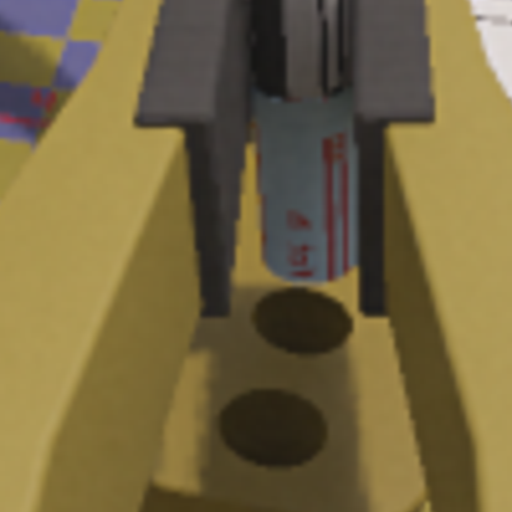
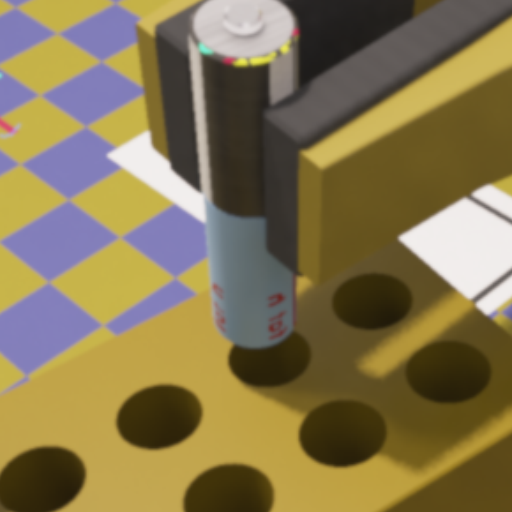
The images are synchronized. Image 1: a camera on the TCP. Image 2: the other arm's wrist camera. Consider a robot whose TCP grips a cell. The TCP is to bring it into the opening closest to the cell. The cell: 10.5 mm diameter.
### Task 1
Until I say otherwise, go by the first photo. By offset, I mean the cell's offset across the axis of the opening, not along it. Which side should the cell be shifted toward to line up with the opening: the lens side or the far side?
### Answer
the lens side
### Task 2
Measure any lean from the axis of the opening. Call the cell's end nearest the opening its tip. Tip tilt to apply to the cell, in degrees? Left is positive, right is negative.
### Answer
+9°
